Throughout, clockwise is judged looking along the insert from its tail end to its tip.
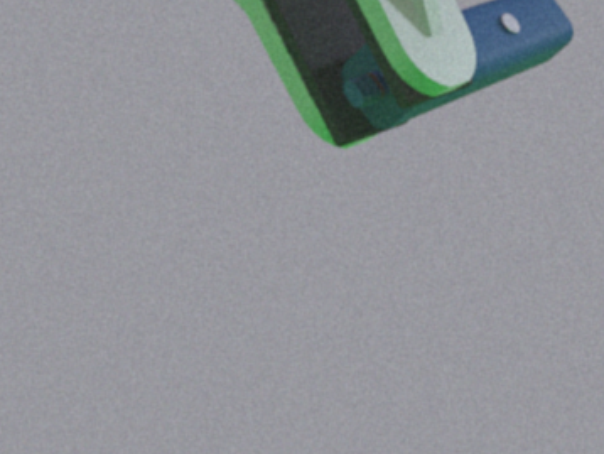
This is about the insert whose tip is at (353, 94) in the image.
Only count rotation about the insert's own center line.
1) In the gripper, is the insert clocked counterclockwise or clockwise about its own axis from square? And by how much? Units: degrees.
Clockwise, 8.7°

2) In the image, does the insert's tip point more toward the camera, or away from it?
Toward

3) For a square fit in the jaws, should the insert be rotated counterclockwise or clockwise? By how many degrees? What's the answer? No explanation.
Counterclockwise, 8.7°
